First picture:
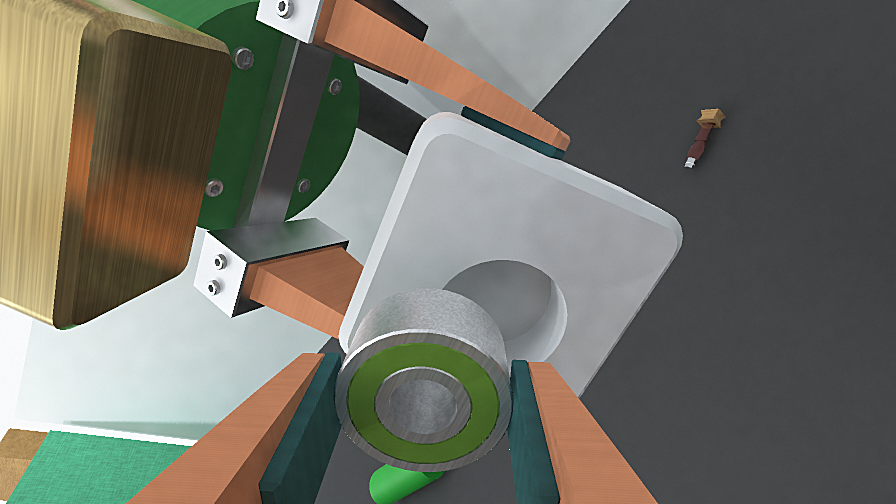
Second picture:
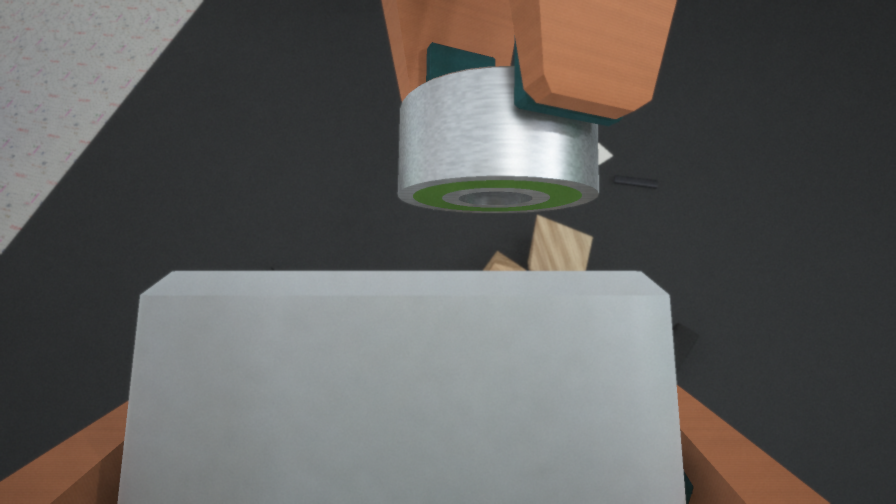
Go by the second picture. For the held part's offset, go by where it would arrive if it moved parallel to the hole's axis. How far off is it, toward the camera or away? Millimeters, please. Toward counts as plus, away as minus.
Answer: +11.8 mm

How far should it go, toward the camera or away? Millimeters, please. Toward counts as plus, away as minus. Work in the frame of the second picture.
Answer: -11.8 mm

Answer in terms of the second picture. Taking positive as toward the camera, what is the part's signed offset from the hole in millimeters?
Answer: +11.8 mm

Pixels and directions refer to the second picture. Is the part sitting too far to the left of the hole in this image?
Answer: No

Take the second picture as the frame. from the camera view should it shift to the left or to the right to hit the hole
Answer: to the left

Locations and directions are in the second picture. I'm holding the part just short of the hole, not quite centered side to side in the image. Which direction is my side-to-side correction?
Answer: Leftward.

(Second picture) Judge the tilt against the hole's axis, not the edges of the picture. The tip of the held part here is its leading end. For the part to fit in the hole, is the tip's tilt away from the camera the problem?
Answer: Yes

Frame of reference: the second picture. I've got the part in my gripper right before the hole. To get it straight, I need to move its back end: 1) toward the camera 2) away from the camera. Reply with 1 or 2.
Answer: 2

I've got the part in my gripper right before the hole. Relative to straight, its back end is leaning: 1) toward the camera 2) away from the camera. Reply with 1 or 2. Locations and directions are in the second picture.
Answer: 1
